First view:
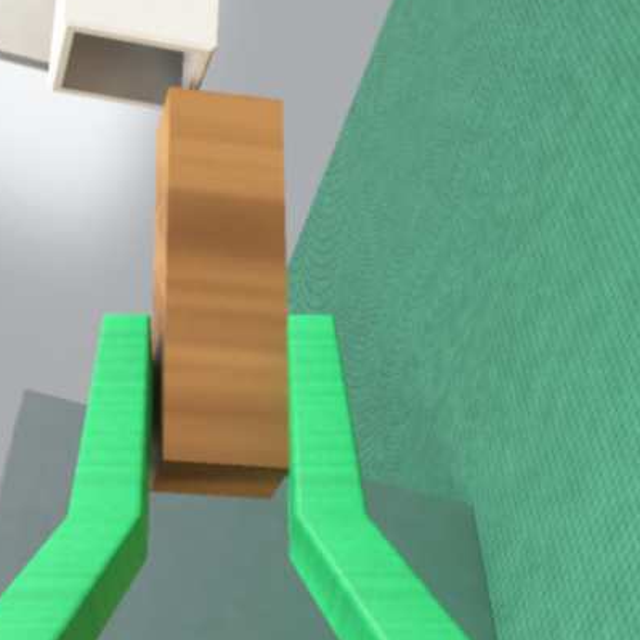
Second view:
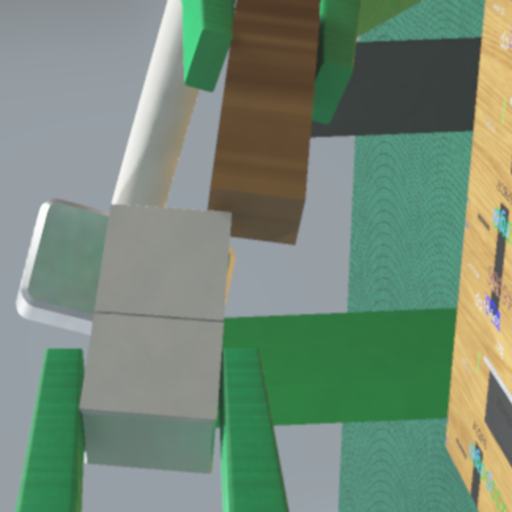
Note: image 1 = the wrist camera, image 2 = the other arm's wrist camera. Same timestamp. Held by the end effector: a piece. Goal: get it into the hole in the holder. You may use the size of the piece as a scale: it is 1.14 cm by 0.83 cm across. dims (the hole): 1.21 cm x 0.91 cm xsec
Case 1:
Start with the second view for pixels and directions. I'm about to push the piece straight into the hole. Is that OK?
Not yet. Swing the piece's rear end 2° to the left, pivoting on its tip. Roll it 3° clockwise, as seen from its rear end. Shift the piece 9.9 mm to the left and 4.4 mm further from the camera. Then slide it straight in.
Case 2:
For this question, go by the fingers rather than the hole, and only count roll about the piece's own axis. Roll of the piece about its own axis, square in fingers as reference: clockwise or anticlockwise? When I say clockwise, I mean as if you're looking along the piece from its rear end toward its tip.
Clockwise
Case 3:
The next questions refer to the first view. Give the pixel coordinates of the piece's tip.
(218, 117)
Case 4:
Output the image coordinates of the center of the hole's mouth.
(129, 71)
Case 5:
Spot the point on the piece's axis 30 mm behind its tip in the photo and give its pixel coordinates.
(218, 389)
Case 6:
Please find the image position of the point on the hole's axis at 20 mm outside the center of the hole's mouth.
(115, 250)
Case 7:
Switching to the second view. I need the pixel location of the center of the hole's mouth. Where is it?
(170, 236)
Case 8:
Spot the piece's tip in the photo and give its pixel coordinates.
(253, 217)
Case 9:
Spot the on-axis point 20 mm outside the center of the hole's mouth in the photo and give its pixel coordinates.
(183, 123)
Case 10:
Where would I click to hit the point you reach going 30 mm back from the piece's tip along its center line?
(271, 50)
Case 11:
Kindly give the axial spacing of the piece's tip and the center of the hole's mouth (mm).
0.4 mm
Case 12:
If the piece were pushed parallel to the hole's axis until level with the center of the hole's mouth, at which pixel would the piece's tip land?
(253, 219)
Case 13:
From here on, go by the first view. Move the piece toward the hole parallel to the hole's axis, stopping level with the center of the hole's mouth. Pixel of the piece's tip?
(218, 113)
